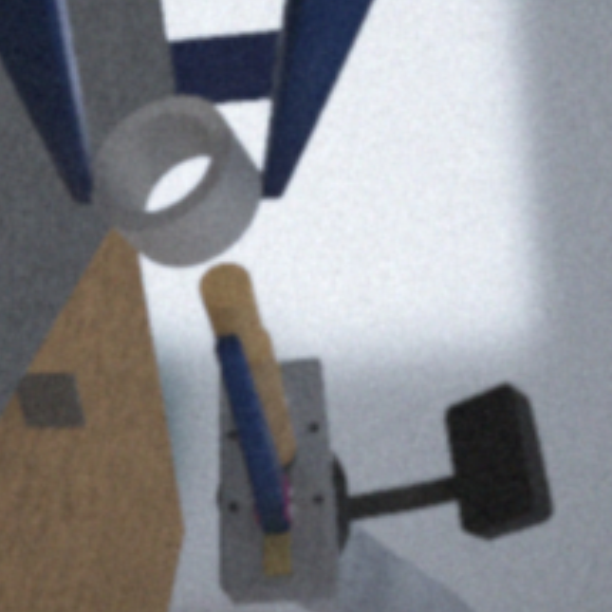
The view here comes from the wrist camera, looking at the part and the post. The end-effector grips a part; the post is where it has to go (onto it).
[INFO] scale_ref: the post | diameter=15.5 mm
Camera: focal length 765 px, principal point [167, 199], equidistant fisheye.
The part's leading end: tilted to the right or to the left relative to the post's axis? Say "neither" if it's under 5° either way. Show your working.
Leading end at [194, 202]
10 mm back along its center line: [175, 180]
If it were straight, that would be at [185, 173]
The difference has a component of 11.5 px to the left
At about 4.51 px/mm, that's 11.5 / 4.51 = 2.5 mm
Its rear end leans asin(2.5 / 10) = 14° that way, so its leading end points to the right
=> right

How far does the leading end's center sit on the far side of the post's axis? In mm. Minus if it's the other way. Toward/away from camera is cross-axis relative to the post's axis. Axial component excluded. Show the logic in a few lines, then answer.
Leading end at [194, 202], post at [224, 283]
Gap along the axis ≈ 41.7 mm
Pushed straight on, it lands at [224, 302]
Its miss has a component of 17.9 px nearer to the camera
Scale that way ≈ 2.94 px/mm
Offset = 17.9 / 2.94 = 6.1 mm
=> -6.1
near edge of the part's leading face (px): [213, 261]
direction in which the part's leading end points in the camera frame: [0.45, 0.50, 0.74]
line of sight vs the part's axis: 41°
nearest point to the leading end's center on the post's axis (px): [194, 183]
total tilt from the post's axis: 15°
